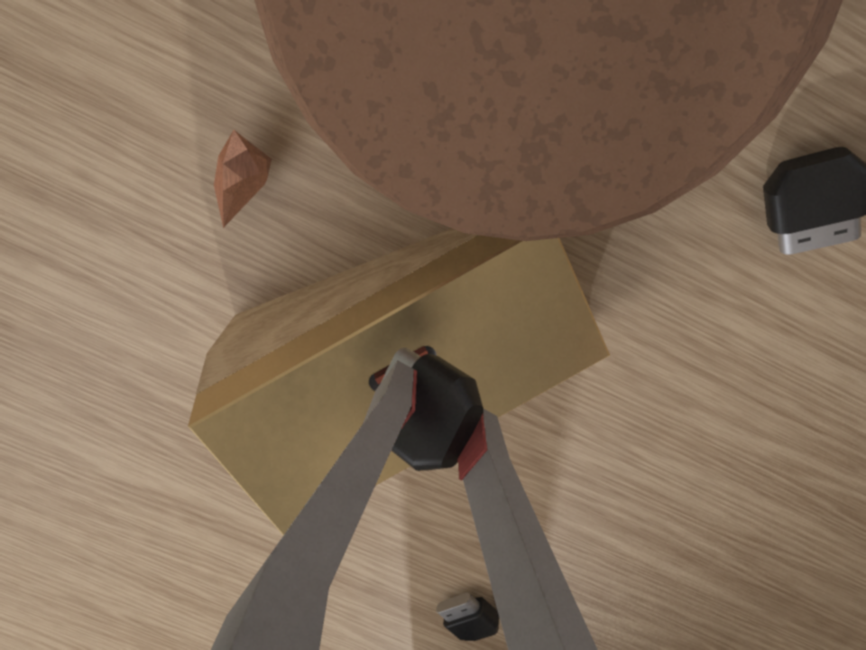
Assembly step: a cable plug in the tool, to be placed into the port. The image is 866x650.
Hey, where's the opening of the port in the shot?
(402, 368)
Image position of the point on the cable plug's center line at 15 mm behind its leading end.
(426, 411)
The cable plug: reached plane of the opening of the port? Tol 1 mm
no
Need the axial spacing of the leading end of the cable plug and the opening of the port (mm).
19.8
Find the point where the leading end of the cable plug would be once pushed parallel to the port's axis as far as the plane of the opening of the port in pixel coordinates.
(379, 351)
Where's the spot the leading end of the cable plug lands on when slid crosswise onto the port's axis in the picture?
(413, 401)
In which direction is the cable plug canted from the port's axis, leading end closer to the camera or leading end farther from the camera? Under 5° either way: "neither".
closer
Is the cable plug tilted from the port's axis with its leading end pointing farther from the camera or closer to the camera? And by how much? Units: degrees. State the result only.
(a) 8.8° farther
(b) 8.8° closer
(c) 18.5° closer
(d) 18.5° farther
c
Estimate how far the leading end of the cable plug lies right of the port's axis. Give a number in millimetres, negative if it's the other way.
-5.2
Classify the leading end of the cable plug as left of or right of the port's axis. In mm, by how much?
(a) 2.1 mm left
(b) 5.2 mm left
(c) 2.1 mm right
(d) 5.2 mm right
b
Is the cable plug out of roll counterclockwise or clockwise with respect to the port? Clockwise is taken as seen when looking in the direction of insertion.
counterclockwise
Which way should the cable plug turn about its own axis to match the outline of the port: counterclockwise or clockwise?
clockwise
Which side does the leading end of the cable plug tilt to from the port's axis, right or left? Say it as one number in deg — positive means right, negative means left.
-30.1
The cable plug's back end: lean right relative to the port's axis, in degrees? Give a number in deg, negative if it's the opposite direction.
+30.1
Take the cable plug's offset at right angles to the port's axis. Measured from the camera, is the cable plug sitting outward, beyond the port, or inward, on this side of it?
Inward
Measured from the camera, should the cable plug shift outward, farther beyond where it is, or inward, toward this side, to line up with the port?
Outward
